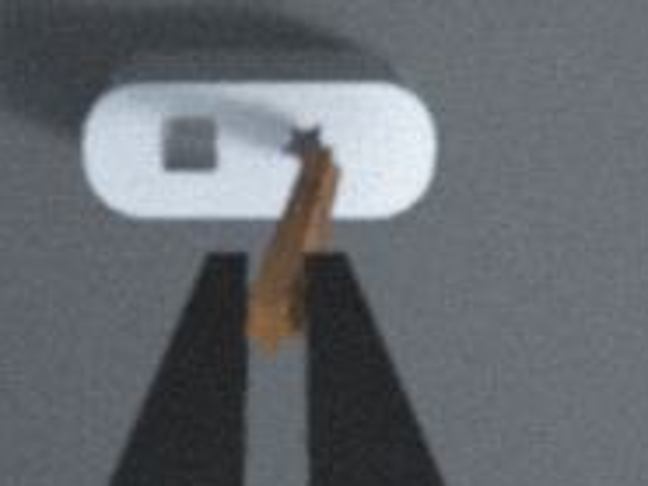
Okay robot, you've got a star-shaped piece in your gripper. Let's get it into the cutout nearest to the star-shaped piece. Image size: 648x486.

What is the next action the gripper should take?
Swing the star-shaped piece's tail end 6° right, pivoting on its leading end. Shift the star-shaped piece 2.7 mm left and 0.5 mm toward the top of the picture. Then slide it straight in.
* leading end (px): [321, 161]
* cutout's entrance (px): [305, 145]
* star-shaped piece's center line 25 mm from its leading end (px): [309, 199]
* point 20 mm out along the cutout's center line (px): [307, 172]
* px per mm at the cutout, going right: 5.5
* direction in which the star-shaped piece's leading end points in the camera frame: [0.11, -0.28, 0.95]

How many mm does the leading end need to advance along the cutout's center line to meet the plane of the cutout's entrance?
Can't tell exactly from nearly end-on: roughly 4 to 30 mm. A look from the side would settle it.
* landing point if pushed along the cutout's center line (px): [319, 148]
